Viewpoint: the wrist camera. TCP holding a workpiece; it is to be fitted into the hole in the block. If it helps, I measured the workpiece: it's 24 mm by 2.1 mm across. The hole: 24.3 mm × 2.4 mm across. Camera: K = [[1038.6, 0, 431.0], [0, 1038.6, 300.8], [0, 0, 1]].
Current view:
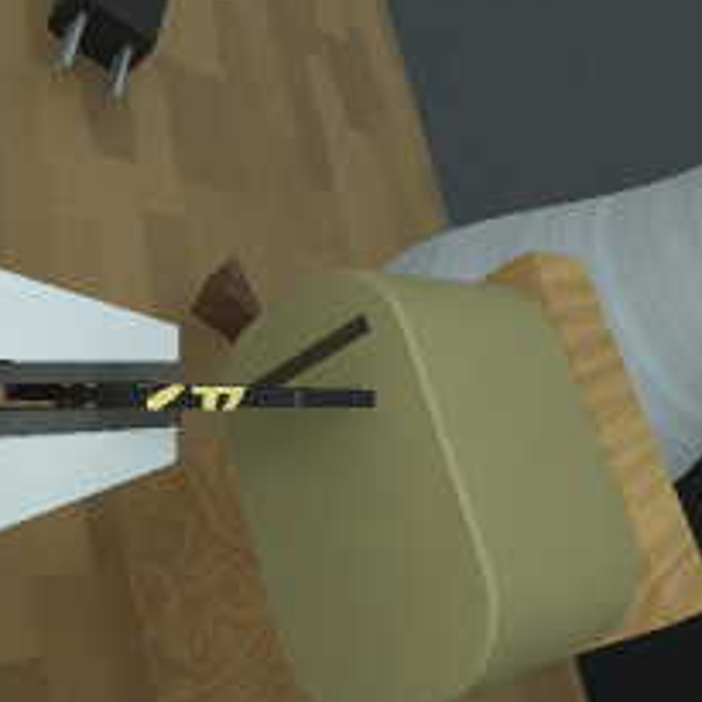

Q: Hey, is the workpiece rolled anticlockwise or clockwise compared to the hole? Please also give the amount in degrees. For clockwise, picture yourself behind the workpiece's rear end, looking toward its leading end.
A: 24 deg clockwise
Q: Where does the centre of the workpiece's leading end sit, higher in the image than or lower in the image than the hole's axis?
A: lower
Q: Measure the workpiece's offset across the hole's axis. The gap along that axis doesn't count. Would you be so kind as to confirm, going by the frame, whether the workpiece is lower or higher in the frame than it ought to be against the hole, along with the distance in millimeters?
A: Lower, 4.0 mm
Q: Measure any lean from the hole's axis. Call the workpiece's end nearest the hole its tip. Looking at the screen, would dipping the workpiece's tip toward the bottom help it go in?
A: No
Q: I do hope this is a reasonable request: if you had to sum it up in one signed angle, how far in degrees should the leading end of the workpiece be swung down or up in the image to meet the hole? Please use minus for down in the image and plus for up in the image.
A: +2°
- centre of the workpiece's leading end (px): [300, 396]
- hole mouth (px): [299, 363]
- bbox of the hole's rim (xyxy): [236, 312, 370, 409]
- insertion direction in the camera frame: [0.62, 0.05, 0.78]
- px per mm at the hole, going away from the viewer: 5.7
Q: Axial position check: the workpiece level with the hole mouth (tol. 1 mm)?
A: yes
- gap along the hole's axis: 0.4 mm
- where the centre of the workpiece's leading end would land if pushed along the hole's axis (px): [303, 396]
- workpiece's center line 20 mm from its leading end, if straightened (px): [167, 399]
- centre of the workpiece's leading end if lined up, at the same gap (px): [297, 363]
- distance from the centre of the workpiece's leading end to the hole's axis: 4.0 mm
